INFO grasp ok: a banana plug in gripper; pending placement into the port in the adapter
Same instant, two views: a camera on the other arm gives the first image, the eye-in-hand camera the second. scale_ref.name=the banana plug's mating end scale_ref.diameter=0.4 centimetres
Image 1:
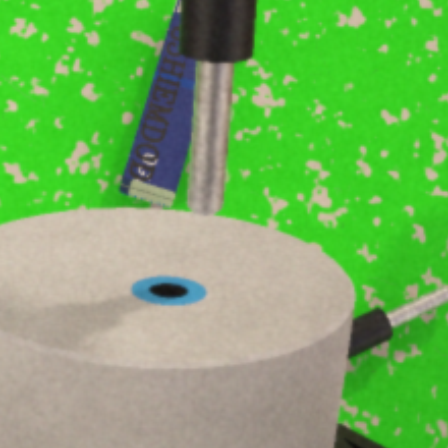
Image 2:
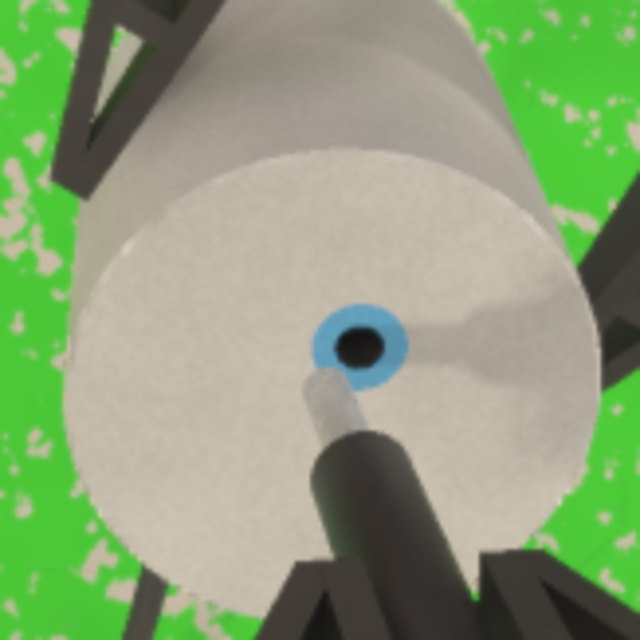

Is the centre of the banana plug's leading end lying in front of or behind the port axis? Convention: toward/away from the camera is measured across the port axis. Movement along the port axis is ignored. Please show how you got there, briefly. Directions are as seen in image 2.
Image 2: leading end at [325, 386], port at [359, 347]
Image 1: leading end at [204, 209], port at [168, 290]
Let g be the gap along the axis, d the offset away from image 2's camera, and s the offset to the right in image 2
s ≈ -3.5 mm
In image 2 it looks 2.6 mm out along the axis: 0.46 g + 0.89 d + 0.02 s = 2.6
In image 1 it looks 9.0 mm out along the axis: 0.93 g + 0.22 d - 0.31 s = 9.0
Solving: g = 8.9 mm, d = -1.6 mm
Final answer: in front
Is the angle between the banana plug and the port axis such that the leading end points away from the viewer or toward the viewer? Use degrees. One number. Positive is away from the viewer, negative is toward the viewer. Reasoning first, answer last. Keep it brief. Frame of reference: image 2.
Leading end at [325, 386]
30 mm back along its center line: [390, 549]
If it were straight, that would be at [354, 587]
The difference has a component of 28.5 px toward the viewer
At about 11.81 px/mm, that's 28.5 / 11.81 = 2.4 mm
Its back end leans asin(2.4 / 30) = 5° that way, so its leading end points away from the viewer
Final answer: +5
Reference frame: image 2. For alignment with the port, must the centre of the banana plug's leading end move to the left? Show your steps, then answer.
Leading end at [325, 386], port at [359, 347]
Gap along the axis ≈ 8.9 mm
Pushed straight in, it lands at [317, 338]
Its miss has a component of 39.9 px to the left
Scale that way ≈ 11.55 px/mm
Offset = 39.9 / 11.55 = 3.5 mm
Final answer: no
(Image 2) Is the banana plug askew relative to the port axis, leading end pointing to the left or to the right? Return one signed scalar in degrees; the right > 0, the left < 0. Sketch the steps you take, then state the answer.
Leading end at [325, 386]
30 mm back along its center line: [390, 549]
If it were straight, that would be at [354, 587]
The difference has a component of 41.4 px to the right
At about 14.3 px/mm, that's 41.4 / 14.3 = 2.9 mm
Its back end leans asin(2.9 / 30) = 6° that way, so its leading end points to the left
Final answer: -6
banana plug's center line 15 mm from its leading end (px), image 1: [214, 79]
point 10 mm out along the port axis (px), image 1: [174, 204]
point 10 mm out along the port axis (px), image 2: [370, 402]
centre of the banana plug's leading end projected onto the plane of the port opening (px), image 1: [198, 286]
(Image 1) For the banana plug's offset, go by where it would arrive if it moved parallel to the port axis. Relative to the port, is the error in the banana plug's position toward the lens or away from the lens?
Away from the lens
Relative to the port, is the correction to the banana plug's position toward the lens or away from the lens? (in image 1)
Toward the lens
